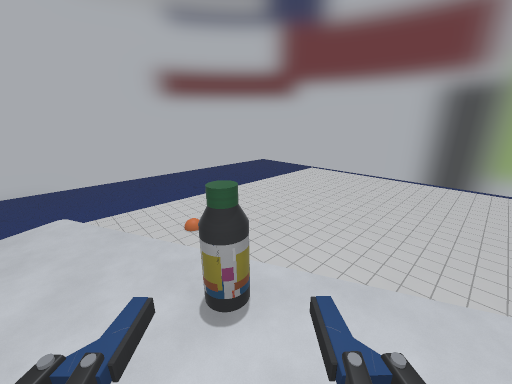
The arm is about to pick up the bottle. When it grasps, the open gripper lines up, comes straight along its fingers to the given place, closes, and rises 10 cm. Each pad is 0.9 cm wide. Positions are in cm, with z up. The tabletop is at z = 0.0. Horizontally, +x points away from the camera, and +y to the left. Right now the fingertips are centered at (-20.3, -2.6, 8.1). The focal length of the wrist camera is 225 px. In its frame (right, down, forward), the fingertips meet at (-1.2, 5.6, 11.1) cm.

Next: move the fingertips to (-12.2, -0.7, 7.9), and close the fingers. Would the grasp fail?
Yes.

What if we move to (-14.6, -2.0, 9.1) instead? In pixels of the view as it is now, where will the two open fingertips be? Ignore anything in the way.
(178, 232) and (284, 232)
